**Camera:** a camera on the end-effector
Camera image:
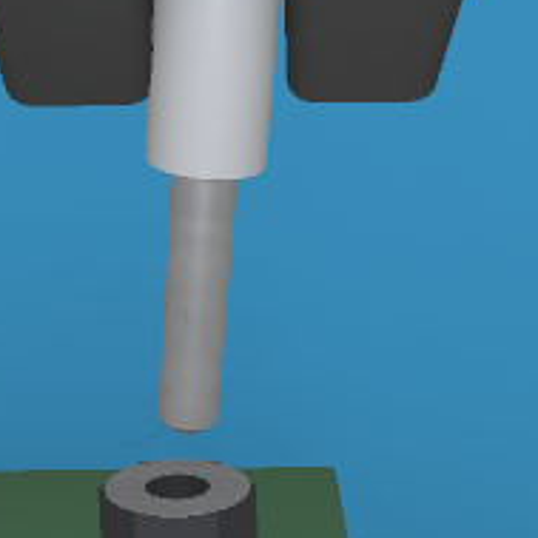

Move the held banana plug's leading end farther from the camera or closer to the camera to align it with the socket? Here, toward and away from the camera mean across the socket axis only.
Closer
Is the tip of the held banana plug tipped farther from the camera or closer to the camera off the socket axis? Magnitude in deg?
6 degrees farther
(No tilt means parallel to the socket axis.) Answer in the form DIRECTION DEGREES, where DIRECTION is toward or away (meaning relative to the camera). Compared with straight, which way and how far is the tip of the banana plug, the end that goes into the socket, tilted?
away 6
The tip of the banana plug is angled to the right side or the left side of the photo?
It is angled to the left side.
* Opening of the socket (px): (177, 486)
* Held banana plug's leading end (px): (187, 424)
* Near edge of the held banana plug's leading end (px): (187, 433)
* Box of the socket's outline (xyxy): [144, 474, 210, 499]
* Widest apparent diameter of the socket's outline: 66 px
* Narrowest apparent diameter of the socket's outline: 25 px
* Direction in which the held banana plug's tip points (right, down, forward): [-0.08, 0.84, 0.54]
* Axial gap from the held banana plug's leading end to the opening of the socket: 4 mm
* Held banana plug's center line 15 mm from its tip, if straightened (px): (182, 200)
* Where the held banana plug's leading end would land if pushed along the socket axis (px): (188, 474)
